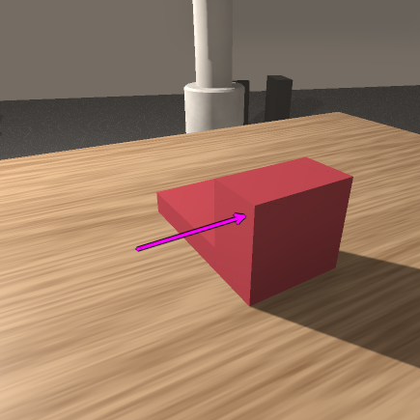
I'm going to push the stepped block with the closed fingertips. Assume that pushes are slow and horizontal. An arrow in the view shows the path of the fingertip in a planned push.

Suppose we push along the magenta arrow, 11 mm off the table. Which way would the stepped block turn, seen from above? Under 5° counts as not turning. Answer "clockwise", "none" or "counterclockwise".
clockwise
